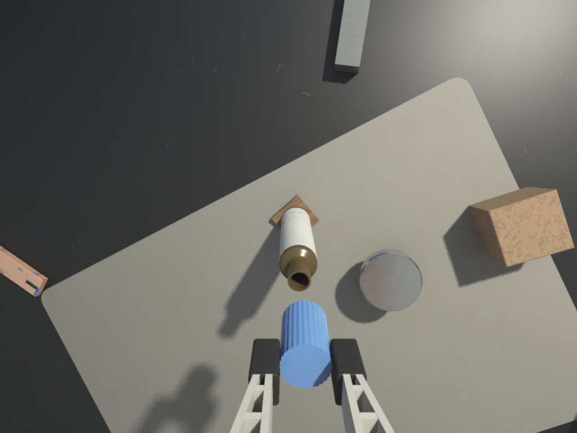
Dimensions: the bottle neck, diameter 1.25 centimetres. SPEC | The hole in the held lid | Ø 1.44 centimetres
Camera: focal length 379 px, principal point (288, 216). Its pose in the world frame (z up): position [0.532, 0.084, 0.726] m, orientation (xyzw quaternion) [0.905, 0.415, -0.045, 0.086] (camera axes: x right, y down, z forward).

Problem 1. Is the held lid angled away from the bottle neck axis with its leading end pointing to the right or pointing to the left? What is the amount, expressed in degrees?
1 degree right
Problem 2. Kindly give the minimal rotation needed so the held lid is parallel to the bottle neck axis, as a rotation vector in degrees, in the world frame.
[-2, 0, 0]
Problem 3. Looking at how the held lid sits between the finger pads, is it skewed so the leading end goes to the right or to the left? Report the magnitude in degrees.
1 degree right
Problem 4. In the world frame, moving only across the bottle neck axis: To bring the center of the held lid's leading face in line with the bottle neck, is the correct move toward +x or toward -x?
-x
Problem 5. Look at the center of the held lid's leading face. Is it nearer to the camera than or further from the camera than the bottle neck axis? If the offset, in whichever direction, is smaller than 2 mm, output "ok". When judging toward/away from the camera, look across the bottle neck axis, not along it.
ok
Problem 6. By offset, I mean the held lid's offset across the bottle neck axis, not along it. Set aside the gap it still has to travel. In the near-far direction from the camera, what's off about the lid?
It's too far from the camera.
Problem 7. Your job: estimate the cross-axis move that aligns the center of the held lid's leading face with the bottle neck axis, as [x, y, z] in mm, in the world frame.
[-1.7, 0.1, 0.4]
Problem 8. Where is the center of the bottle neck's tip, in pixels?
(299, 281)
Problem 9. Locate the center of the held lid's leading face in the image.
(304, 319)
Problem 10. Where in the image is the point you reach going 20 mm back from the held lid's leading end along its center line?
(305, 348)
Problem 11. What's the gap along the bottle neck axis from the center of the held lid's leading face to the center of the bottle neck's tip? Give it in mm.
35.1 mm
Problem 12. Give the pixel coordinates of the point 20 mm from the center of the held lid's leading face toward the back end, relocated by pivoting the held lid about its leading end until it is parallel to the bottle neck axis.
(306, 347)
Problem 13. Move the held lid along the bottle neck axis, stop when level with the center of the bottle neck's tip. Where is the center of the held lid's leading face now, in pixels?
(301, 283)
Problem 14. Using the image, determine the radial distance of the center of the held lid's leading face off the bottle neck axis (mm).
1.8
